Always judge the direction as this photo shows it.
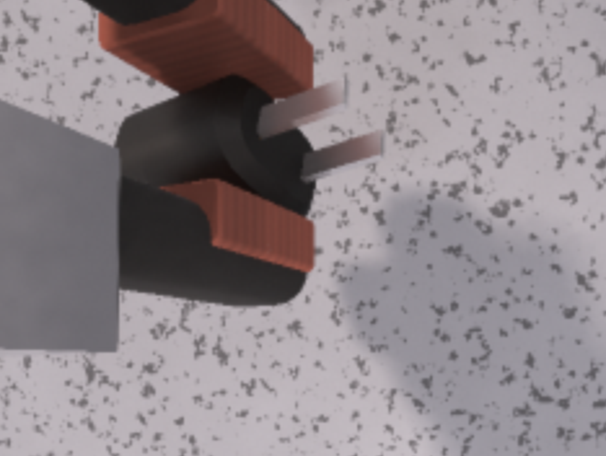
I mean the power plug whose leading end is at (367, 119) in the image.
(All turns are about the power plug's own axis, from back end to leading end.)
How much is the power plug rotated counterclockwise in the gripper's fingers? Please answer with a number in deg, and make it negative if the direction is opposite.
-19
